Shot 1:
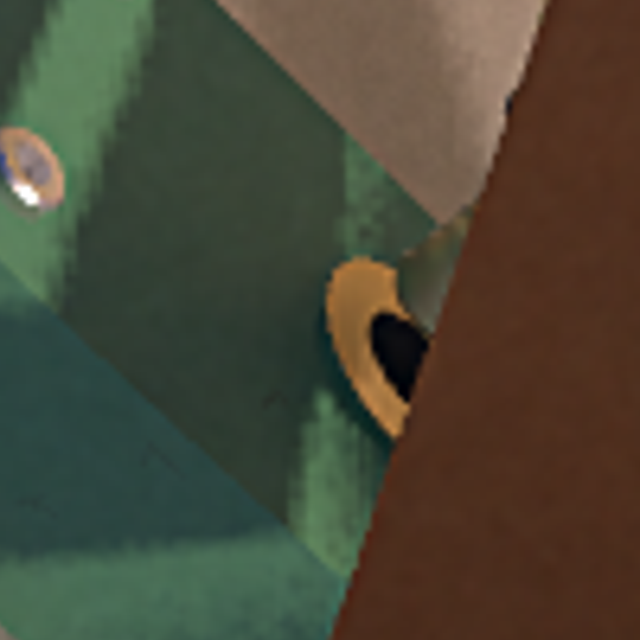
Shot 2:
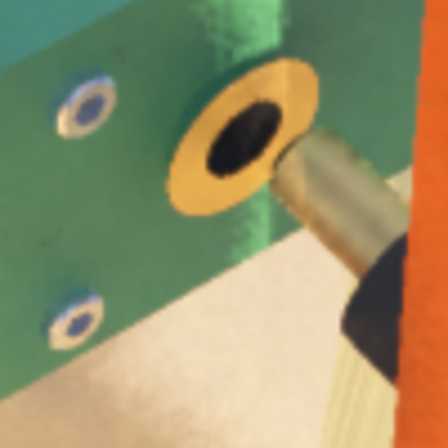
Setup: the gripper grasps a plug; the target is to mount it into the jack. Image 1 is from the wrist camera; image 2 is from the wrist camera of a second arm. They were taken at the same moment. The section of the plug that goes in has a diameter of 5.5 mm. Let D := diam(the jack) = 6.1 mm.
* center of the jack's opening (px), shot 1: [409, 363]
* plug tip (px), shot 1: [422, 310]
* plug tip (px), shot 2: [294, 153]
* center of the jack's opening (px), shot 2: [243, 138]
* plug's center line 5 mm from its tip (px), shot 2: [347, 206]
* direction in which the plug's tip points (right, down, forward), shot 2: [-0.62, -0.71, 0.34]
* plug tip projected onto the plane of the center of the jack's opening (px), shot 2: [267, 127]
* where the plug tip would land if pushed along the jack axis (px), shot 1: [383, 335]

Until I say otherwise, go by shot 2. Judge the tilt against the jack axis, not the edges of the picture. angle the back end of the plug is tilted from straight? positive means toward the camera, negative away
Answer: -5.3°

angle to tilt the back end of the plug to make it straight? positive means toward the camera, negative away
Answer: +5.3°

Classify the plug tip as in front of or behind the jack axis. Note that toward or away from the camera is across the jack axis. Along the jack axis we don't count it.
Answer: behind

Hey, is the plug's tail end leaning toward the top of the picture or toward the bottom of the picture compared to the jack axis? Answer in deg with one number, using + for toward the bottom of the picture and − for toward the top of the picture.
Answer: 0.6

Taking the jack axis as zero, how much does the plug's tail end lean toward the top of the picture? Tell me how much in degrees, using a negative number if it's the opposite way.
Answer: -0.6
